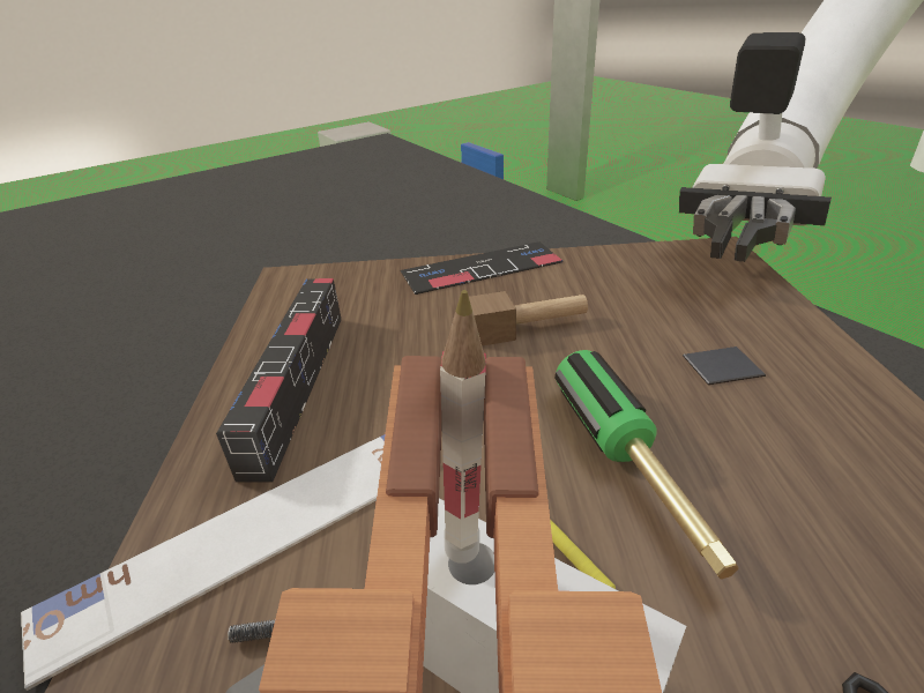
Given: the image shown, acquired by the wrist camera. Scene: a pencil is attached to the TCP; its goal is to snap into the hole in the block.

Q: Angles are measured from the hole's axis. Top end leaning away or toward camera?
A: toward

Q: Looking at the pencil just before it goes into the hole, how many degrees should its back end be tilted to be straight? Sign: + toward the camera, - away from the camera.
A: -9°

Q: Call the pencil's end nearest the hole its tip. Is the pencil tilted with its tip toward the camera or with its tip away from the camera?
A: It's tilted 9° with its tip away from the camera.

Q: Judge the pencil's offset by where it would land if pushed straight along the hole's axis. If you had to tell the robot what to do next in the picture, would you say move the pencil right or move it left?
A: I'd say move it right.

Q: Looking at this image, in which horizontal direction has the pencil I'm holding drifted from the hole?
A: To the left.

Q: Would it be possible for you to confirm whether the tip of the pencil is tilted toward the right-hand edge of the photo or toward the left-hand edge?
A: It is tilted toward the left-hand edge.

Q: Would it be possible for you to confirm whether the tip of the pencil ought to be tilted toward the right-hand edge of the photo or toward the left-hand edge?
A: It ought to be tilted toward the right-hand edge.

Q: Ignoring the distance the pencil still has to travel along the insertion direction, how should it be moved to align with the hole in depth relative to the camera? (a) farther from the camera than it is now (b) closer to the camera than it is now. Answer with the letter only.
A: b

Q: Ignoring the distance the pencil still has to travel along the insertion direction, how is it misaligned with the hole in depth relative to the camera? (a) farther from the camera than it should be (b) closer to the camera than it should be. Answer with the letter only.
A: a

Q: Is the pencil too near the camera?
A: No
